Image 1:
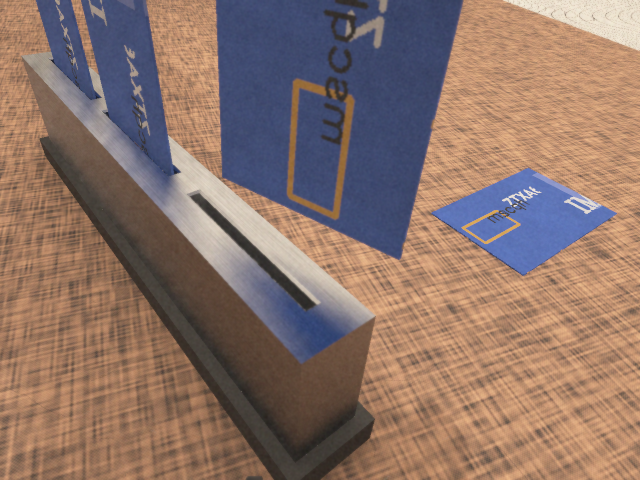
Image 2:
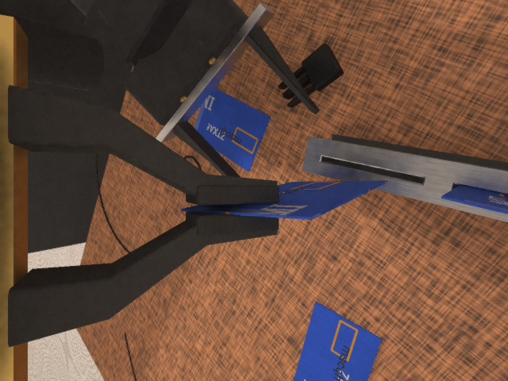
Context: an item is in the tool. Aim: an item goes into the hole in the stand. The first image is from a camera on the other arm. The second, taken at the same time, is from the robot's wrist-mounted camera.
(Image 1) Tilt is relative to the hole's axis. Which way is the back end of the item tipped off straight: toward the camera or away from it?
The back end is tipped away from the camera.
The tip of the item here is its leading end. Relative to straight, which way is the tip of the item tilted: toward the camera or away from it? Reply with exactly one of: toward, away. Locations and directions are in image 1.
toward
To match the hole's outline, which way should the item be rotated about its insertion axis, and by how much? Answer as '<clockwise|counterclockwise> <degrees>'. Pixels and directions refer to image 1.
clockwise 14
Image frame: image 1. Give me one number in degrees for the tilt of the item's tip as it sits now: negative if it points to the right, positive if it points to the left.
+2°
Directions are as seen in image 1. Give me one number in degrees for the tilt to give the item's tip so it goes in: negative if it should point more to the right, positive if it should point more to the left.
-2°
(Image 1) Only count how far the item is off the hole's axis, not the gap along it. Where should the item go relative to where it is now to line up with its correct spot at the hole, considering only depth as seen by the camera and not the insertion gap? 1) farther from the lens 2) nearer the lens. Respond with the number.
1
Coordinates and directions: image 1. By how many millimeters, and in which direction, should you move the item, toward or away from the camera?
3.9 mm away from the camera
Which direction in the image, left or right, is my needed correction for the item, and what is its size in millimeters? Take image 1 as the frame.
Left, 14.5 mm
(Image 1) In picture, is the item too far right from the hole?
Yes
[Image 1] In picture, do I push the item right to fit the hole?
No
